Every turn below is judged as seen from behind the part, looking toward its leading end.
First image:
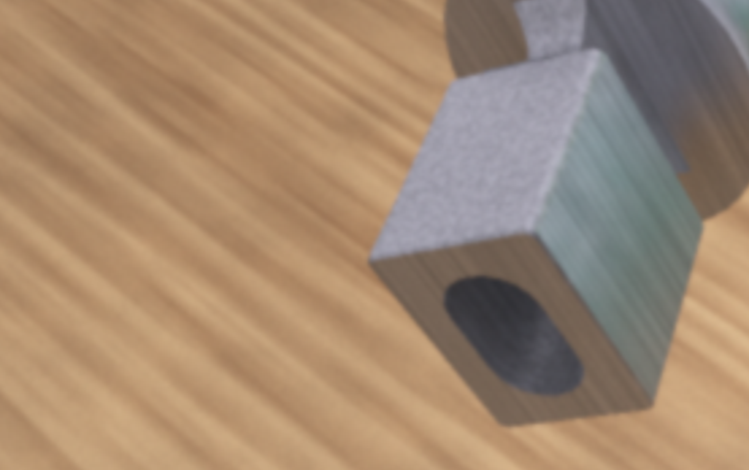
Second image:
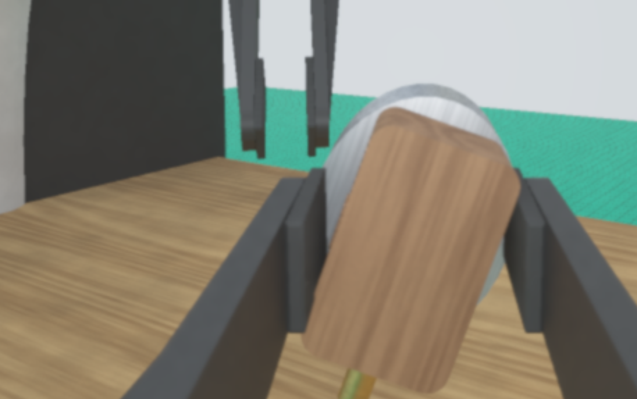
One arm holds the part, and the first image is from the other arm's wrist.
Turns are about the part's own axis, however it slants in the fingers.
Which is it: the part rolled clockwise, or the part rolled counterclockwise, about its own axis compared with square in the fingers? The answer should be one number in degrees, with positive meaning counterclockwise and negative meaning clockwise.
-19.9

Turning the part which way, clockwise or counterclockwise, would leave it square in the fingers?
counterclockwise
